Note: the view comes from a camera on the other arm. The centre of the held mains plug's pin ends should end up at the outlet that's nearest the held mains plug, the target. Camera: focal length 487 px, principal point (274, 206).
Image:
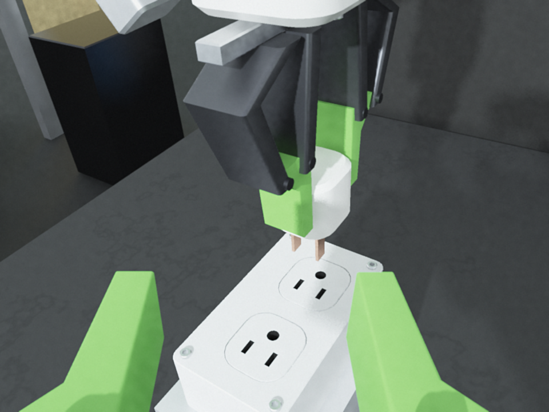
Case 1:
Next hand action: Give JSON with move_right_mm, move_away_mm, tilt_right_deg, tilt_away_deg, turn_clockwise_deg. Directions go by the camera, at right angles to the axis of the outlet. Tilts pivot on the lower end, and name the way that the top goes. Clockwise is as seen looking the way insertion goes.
{"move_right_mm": 0.1, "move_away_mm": 0.0, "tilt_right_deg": 0, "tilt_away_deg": 0, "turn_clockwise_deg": 0}
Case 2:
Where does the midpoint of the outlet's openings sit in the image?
(314, 282)
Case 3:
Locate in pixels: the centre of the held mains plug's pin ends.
(313, 246)
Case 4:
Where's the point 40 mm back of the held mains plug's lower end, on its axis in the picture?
(311, 176)
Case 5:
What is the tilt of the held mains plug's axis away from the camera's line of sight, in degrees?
47 degrees
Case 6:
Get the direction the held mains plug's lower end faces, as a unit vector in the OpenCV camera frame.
[0.07, 0.79, 0.61]
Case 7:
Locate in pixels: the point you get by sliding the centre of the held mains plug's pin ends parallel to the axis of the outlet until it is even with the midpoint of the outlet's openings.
(314, 282)
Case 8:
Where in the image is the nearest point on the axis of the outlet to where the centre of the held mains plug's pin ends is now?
(314, 246)
